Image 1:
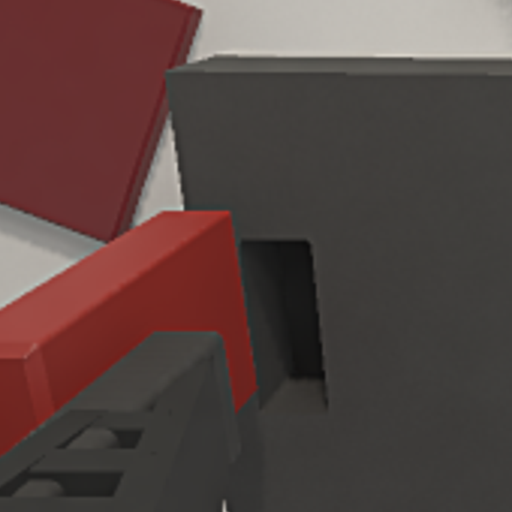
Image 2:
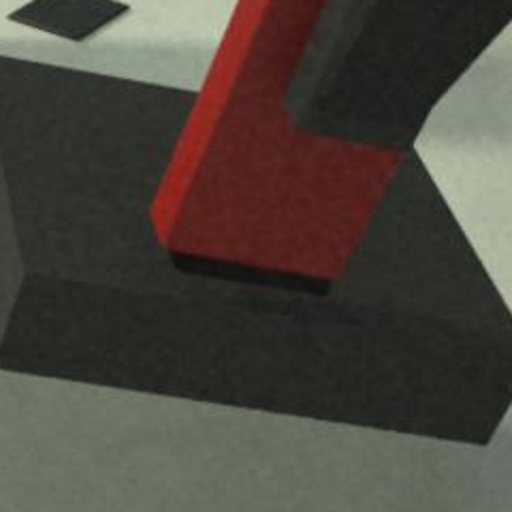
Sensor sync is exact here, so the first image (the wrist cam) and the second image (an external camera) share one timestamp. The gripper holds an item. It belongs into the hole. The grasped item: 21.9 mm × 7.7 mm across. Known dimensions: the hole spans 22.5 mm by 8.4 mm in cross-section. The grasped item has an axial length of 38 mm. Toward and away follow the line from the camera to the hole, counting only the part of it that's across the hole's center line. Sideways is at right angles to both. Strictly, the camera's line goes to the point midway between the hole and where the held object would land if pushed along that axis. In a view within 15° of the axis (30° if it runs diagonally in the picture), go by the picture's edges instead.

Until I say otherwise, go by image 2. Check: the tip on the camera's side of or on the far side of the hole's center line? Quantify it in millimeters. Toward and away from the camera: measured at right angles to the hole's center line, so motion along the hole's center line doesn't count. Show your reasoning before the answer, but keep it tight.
Image 2: tip at (241, 250), hole at (258, 267)
Image 1: tip at (213, 300), hole at (284, 329)
Let g be the gap along the axis, d the offset away from image 2's camera, and s the offset to the right in image 2
s ≈ -2.6 mm
In image 2 it looks 1.1 mm out along the axis: 0.89 g + 0.46 d = 1.1
In image 1 it looks -7.9 mm across the axis (right is positive): 0.94 d + 0.34 s = -7.9
Solving: g = 5.1 mm, d = -7.5 mm
Final answer: 7.5 mm to the camera's side
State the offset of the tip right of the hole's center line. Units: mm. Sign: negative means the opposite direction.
-2.6
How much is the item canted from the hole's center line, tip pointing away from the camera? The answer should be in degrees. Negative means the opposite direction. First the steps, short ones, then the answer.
If it were straight, the item would be seen about 63° from end-on
It's seen about 62° from end-on
Its back end leans 63 - 62 = 1° towards the camera, so its tip points away from the camera
Final answer: 1
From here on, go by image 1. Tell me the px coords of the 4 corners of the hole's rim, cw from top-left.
(237, 238), (310, 239), (329, 414), (260, 414)
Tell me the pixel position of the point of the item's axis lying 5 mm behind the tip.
(193, 317)
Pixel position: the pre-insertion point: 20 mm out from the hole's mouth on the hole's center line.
(217, 401)
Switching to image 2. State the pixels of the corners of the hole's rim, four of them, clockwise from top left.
(163, 233), (336, 263), (354, 301), (176, 271)
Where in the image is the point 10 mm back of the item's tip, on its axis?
(275, 176)
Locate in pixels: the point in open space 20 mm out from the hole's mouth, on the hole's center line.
(322, 121)
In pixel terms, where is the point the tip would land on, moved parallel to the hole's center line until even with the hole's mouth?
(225, 286)
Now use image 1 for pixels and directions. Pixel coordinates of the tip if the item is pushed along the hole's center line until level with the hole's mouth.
(231, 286)
